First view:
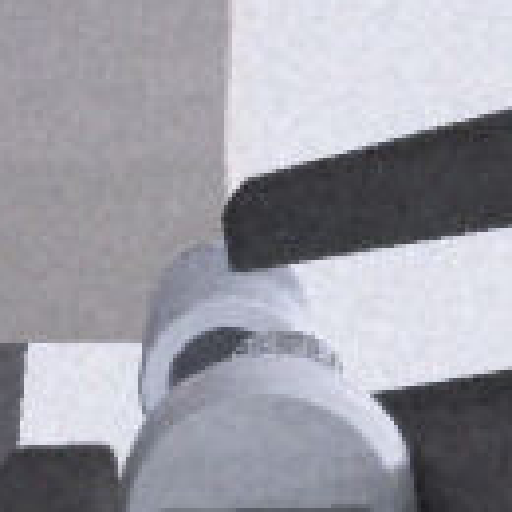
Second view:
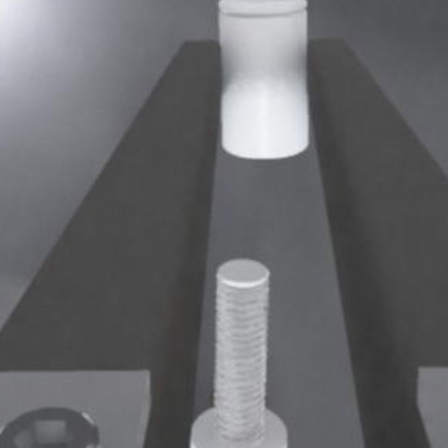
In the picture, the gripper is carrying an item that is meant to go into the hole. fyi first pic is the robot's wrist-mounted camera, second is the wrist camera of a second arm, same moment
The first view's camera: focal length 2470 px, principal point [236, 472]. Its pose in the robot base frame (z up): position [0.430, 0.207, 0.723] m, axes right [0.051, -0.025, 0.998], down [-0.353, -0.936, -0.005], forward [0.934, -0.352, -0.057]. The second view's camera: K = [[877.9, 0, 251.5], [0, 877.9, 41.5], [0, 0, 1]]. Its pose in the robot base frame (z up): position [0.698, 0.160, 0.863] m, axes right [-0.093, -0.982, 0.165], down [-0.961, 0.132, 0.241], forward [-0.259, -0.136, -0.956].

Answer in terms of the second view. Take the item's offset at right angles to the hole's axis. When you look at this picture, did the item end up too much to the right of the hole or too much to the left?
left
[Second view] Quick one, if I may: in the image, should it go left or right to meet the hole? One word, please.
right
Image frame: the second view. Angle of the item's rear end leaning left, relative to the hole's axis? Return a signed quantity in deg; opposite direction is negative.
3
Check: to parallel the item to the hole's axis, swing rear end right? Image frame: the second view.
yes
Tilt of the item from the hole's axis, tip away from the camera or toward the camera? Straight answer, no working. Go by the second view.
toward
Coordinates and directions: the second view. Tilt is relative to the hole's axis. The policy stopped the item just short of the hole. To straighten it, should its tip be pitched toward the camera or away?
Its tip should be pitched away from the camera.
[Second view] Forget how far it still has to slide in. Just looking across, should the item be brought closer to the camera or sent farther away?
farther away
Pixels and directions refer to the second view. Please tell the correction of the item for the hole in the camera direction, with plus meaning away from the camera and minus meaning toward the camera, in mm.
+5.1 mm
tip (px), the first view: [283, 388]
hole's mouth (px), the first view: [229, 387]
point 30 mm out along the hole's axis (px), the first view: [230, 482]
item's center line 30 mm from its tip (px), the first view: [271, 479]
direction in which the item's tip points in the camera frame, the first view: [0.05, -0.24, 0.97]
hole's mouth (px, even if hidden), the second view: [265, 145]
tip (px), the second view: [243, 270]
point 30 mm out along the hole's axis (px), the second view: [268, 292]
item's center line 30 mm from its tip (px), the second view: [239, 410]
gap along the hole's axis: 22.8 mm
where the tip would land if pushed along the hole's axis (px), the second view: [240, 154]
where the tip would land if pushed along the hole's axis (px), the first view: [277, 325]
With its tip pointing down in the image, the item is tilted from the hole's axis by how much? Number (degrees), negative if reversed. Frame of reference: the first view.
2
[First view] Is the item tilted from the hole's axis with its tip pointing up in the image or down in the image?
down
